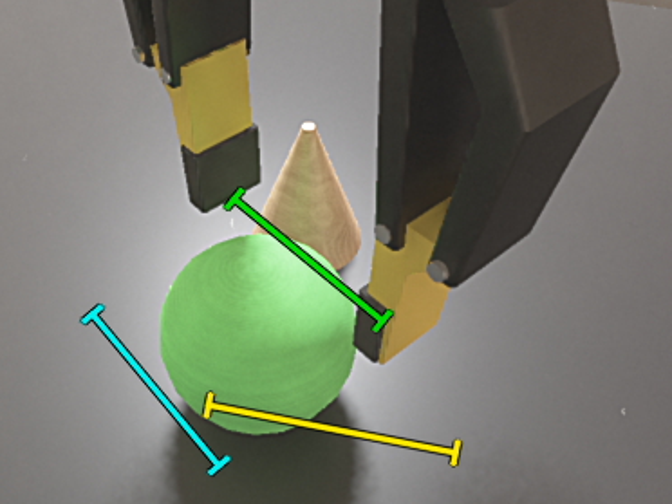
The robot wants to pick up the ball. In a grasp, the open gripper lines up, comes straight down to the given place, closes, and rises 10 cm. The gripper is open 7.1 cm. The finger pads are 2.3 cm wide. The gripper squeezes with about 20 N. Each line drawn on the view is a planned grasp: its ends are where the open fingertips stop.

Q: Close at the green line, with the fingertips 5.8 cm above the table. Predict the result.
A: It slips out of the fingers as they lift.
